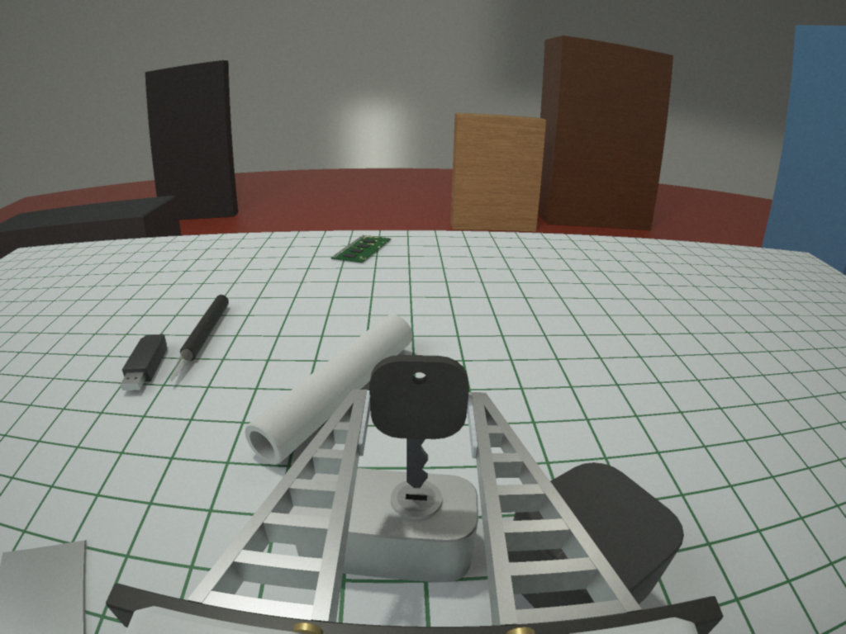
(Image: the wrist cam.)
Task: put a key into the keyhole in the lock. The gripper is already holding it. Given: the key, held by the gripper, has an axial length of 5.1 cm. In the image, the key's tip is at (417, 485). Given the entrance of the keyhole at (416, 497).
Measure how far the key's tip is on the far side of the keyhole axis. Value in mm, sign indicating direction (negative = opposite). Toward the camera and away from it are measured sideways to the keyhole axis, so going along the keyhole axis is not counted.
1.7

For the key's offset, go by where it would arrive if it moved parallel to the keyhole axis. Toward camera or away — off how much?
1.7 mm away from the camera.

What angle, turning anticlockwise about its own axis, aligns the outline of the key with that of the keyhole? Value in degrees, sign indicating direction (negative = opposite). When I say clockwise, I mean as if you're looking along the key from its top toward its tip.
-4

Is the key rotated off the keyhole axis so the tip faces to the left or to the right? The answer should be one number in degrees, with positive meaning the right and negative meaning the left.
0

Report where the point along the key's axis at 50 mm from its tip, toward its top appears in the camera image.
(419, 360)

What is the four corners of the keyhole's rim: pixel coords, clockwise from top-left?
(405, 493), (427, 495), (427, 501), (405, 499)

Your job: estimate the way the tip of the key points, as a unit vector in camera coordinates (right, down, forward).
[-0.02, 0.89, 0.46]

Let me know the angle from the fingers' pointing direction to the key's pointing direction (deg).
90°

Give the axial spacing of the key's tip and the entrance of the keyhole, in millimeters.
4.0 mm

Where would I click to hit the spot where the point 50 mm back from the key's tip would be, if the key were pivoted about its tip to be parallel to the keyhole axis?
(419, 360)

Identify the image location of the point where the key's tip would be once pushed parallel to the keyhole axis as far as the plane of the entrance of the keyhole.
(416, 493)

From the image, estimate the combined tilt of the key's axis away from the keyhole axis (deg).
0°
